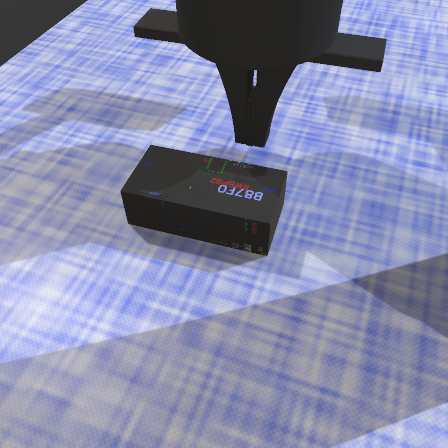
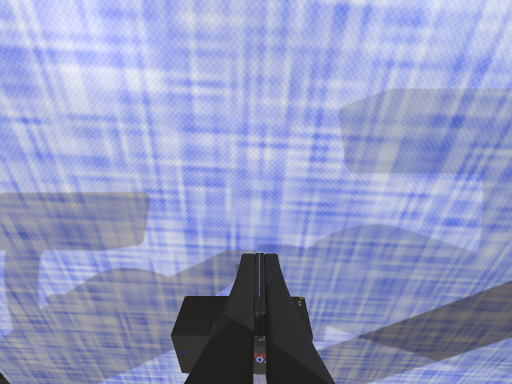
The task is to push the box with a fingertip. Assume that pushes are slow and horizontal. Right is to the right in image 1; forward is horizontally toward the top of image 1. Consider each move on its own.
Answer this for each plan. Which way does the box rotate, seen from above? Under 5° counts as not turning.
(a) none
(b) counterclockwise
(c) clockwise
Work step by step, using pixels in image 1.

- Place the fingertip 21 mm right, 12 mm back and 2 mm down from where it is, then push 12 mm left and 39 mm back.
Center of mass: [206, 198]
Path: [291, 155] to [274, 205]
Looking along the push, its line passes 33 mm left of the center of mass.
Pushing on the left turns it clockwise.
Answer: c

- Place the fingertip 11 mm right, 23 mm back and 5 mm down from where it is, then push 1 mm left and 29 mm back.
Center of mass: [206, 198]
Path: [272, 171] to [274, 209]
Looking along the push, its line passes 34 mm left of the center of mass.
Pushing on the left turns it clockwise.
Answer: c

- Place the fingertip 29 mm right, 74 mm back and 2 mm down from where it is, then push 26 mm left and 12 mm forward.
Center of mass: [206, 198]
Path: [320, 240] to [262, 221]
The line of the push goes through the center of mass.
That leaves almost no lever to turn it.
Answer: a

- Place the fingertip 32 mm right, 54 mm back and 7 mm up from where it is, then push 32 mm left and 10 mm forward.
Center of mass: [206, 198]
Path: [324, 195] to [258, 182]
Looking along the push, its line passes 13 mm right of the center of mass.
Pushing on the right turns it counterclockwise.
Answer: b

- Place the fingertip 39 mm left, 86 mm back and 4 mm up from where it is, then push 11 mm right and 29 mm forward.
Center of mass: [206, 198]
Path: [173, 251] to [200, 204]
The line of the push goes through the center of mass.
That leaves almost no lever to turn it.
Answer: a

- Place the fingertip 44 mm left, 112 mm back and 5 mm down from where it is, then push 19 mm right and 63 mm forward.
Center of mass: [206, 198]
Path: [157, 314] to [206, 208]
The line of the push goes through the center of mass.
That leaves almost no lever to turn it.
Answer: a
